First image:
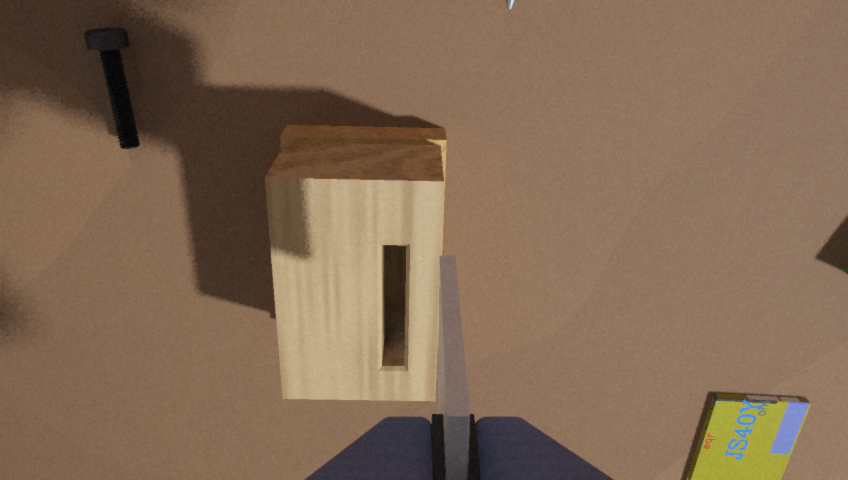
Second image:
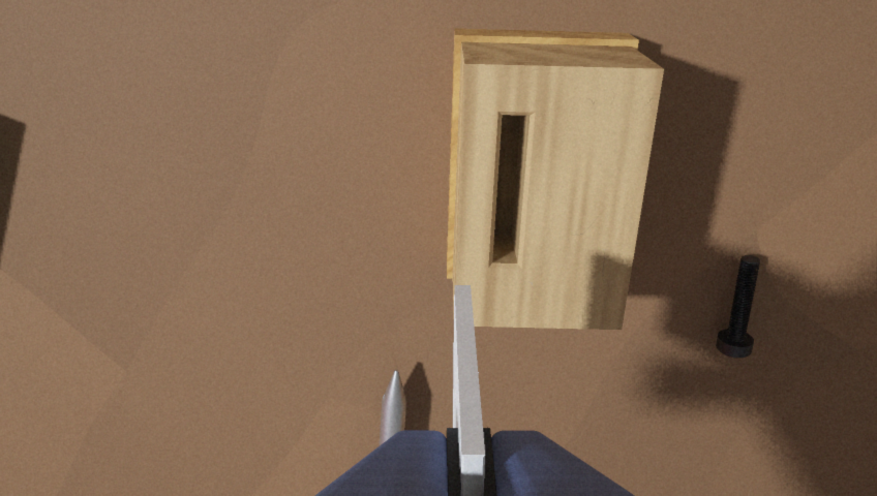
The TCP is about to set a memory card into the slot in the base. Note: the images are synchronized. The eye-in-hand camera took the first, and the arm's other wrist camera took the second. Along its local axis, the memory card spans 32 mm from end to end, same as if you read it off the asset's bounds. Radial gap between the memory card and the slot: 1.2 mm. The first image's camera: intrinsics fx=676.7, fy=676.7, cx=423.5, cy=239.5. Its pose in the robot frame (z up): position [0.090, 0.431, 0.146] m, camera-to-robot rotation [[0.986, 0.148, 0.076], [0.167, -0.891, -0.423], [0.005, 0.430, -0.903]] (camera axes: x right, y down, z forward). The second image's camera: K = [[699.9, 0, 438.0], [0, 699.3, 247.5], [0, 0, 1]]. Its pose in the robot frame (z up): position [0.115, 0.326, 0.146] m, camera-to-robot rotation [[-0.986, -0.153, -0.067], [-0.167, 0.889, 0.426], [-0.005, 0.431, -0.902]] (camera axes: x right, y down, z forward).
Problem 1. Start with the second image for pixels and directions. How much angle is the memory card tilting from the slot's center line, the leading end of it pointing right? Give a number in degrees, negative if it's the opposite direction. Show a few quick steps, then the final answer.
Leading end at (461, 361)
20 mm back along its center line: (466, 464)
If it were straight, that would be at (465, 464)
The difference has a component of 1.0 px right
At about 8.92 px/mm, that's 1.0 / 8.92 = 0.1 mm
Its rear end leans asin(0.1 / 20) = 0° that way
=> 0
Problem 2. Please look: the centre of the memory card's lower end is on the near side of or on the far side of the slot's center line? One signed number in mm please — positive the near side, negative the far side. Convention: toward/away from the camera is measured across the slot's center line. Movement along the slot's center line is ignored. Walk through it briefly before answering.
The second image: leading end at (461, 361), slot at (510, 194)
The first image: leading end at (446, 331), slot at (393, 310)
Let g be the gap along the axis, d the offset away from the second image's camera, and s the offset to the right in the second image
s ≈ -10.5 mm
In the second image it looks 20.6 mm out along the axis: 0.37 g + 0.92 d + 0.11 s = 20.6
In the first image it looks 2.5 mm out along the axis: 0.52 g - 0.83 d + 0.19 s = 2.5
Solving: g = 28.3 mm, d = 12.3 mm
=> -12.3
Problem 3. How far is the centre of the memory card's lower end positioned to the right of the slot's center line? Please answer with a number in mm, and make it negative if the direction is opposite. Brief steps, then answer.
Leading end at (461, 361), slot at (510, 194)
Gap along the axis ≈ 28.1 mm
Pushed straight in, it lands at (457, 267)
Its miss has a component of 62.2 px left
Scale that way ≈ 5.91 px/mm
Offset = 62.2 / 5.91 = 10.5 mm
=> -10.5
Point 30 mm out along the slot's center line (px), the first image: (386, 417)
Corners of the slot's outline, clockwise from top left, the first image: (381, 246), (406, 247), (404, 368), (381, 367)
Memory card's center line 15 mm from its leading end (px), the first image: (449, 400)
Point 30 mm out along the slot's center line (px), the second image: (531, 279)
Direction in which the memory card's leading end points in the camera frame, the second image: [0.00, -0.43, 0.90]
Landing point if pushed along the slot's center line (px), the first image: (440, 244)
